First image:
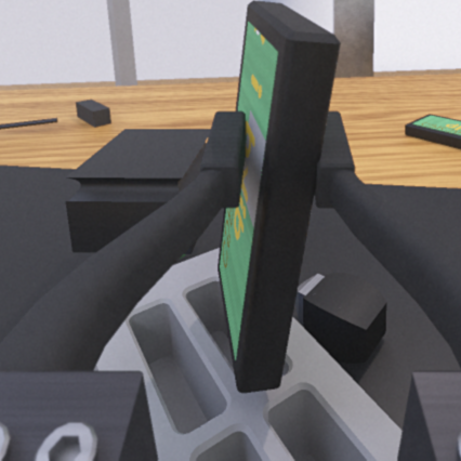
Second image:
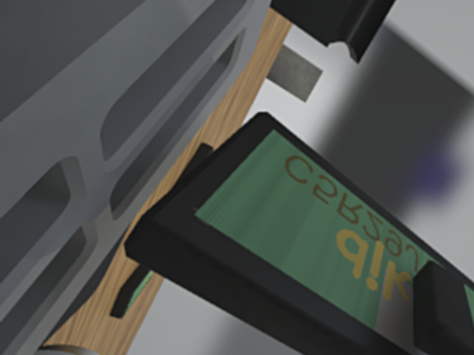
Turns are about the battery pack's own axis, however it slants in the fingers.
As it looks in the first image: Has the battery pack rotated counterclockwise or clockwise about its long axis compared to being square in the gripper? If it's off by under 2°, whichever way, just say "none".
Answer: Counterclockwise
